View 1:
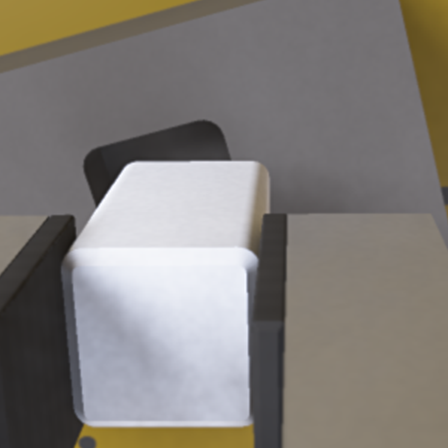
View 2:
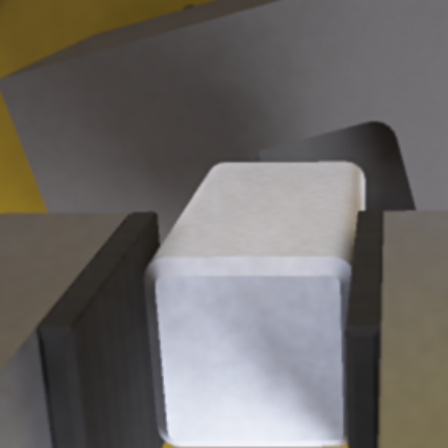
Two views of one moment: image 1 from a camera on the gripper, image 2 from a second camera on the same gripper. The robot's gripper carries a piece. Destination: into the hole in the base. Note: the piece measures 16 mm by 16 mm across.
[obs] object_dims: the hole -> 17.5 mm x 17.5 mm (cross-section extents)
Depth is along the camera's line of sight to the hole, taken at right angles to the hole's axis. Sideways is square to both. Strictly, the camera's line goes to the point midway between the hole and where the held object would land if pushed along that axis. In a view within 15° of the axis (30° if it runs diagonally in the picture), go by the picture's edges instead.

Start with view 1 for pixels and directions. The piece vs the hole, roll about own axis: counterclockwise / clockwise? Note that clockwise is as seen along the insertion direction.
Clockwise
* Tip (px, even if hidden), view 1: [198, 229]
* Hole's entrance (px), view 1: [169, 202]
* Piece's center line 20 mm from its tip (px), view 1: [178, 294]
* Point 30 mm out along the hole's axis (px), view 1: [130, 292]
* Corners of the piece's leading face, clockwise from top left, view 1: [133, 169], [259, 168], [261, 287], [140, 287]
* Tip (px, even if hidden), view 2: [289, 234]
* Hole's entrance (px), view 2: [336, 209]
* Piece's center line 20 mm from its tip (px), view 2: [268, 305]
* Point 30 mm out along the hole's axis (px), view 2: [319, 307]
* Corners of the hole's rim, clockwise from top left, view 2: [240, 155], [391, 115], [430, 260], [285, 296]
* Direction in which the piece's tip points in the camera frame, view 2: [0.01, -0.34, 0.94]
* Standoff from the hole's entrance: 10.0 mm
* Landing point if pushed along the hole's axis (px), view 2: [297, 207]
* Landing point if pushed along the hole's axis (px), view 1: [206, 204]
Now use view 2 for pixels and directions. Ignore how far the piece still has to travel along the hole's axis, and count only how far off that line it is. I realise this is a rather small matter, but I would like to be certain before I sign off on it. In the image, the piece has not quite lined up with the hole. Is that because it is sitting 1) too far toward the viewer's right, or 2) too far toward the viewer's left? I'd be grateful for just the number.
2
